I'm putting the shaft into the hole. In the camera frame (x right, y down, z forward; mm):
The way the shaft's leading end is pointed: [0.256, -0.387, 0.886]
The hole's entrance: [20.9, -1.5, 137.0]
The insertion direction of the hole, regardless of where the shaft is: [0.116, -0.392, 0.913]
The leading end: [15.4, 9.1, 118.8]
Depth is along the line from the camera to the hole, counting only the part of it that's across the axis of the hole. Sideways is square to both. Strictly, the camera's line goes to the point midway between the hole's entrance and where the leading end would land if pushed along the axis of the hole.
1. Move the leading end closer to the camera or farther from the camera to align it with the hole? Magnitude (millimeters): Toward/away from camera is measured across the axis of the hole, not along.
2 mm closer

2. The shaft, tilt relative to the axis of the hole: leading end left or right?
right

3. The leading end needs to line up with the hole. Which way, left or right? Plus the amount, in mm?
3 mm right
